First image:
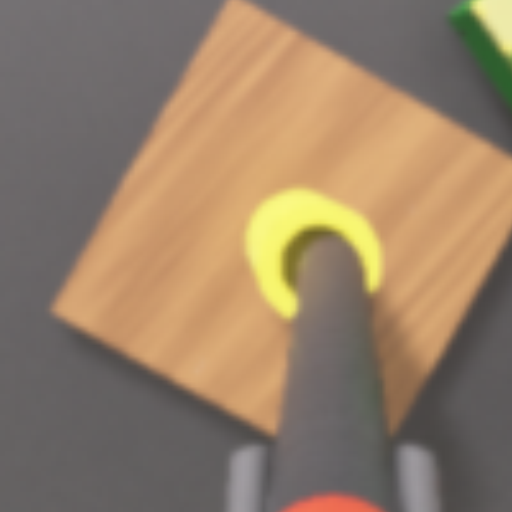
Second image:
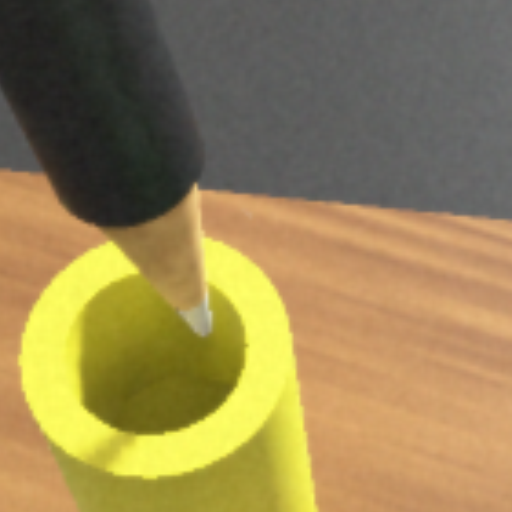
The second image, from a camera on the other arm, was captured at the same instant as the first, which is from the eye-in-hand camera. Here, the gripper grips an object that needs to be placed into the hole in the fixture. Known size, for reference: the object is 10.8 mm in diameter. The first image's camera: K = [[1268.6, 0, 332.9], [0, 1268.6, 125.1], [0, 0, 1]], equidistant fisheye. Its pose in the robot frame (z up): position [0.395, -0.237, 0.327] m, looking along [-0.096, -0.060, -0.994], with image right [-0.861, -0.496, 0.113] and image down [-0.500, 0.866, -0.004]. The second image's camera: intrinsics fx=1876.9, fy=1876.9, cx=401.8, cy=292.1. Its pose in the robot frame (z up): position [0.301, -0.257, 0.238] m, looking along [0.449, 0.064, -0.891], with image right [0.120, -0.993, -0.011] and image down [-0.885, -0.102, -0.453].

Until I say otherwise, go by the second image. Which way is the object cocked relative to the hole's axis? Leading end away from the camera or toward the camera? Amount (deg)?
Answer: Toward, 6 degrees
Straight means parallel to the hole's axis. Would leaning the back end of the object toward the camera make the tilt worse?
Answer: No
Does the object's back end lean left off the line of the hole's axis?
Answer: Yes
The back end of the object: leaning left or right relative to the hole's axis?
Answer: Left
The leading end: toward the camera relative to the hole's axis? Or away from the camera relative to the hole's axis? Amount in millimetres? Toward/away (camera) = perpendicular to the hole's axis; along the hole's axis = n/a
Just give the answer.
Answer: Toward, 2 mm
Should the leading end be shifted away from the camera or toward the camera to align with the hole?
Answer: Away
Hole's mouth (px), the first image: (319, 264)
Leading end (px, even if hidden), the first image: (333, 244)
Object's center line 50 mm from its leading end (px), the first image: (333, 307)
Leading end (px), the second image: (203, 329)
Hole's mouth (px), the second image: (155, 350)
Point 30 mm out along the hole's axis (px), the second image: (98, 159)
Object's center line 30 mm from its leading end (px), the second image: (101, 103)
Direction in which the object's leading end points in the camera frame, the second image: [0.13, 0.51, 0.85]
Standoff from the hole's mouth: 4 mm
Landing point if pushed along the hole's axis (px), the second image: (209, 353)
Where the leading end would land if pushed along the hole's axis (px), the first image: (330, 242)
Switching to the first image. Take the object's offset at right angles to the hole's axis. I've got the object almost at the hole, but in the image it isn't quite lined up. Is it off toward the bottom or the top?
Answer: top
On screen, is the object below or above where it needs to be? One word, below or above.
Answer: above
